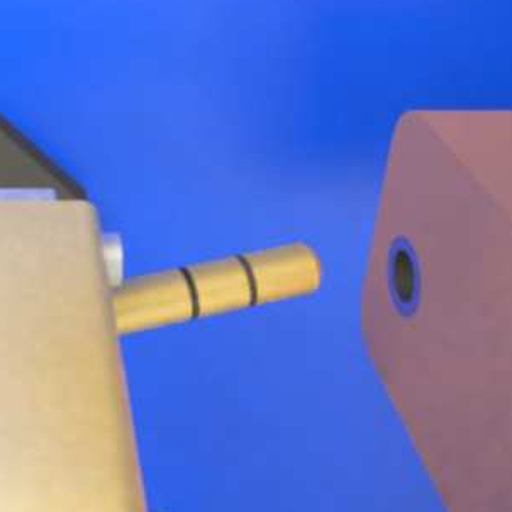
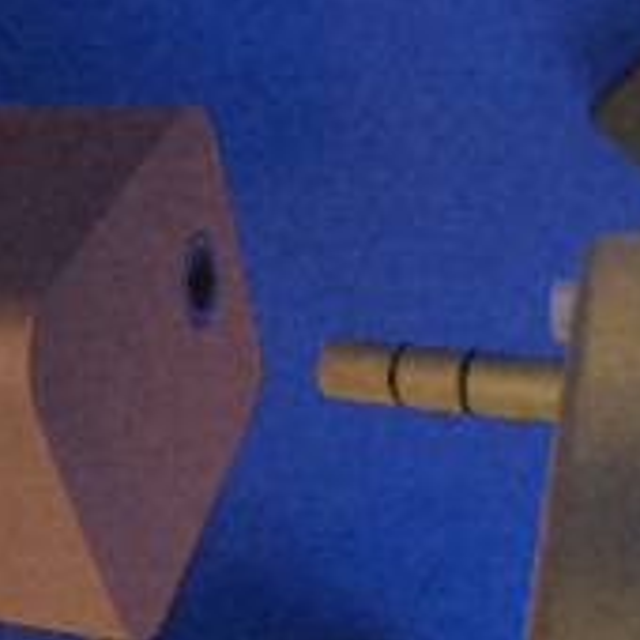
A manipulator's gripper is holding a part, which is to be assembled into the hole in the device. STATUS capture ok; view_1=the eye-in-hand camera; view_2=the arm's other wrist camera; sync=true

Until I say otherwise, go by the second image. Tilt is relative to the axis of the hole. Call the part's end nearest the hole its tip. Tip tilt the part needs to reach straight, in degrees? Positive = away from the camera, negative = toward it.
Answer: -12.9°

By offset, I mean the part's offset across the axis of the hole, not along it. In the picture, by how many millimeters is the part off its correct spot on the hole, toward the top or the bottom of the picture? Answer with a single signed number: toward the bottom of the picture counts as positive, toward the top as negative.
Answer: +8.3 mm

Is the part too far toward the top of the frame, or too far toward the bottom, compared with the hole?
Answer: Too far toward the bottom

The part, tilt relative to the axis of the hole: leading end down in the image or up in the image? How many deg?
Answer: 3.2° up

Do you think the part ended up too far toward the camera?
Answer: Yes

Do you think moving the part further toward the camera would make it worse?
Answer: Yes
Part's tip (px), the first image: (312,266)
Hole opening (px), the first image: (403,276)
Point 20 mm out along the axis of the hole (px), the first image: (255,276)
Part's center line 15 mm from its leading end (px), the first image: (201,290)
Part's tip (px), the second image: (325,365)
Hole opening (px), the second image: (201,280)
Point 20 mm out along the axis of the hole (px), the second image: (378,287)
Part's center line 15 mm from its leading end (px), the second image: (456,379)
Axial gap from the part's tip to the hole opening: 14.8 mm
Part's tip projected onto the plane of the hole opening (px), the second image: (194,357)
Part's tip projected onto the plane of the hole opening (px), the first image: (429,266)
